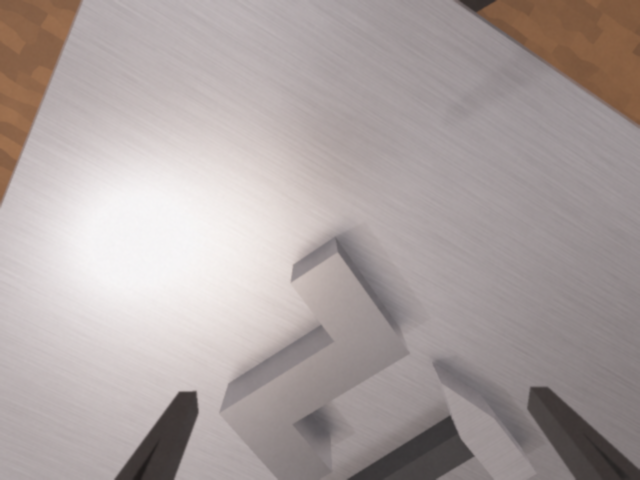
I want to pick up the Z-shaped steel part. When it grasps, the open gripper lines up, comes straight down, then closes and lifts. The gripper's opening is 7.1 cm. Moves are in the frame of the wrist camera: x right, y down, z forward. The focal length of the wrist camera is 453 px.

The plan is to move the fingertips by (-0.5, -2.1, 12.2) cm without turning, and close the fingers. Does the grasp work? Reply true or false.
false

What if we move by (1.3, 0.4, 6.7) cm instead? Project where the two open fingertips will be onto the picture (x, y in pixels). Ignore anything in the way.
(285, 346) and (479, 344)

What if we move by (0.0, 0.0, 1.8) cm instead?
(217, 376) and (496, 373)

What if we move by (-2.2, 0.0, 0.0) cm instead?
(93, 401) and (424, 397)

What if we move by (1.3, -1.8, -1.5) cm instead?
(246, 331) and (635, 327)

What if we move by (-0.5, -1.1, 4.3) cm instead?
(221, 316) and (449, 313)

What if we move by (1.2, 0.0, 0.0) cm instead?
(256, 401) and (585, 397)
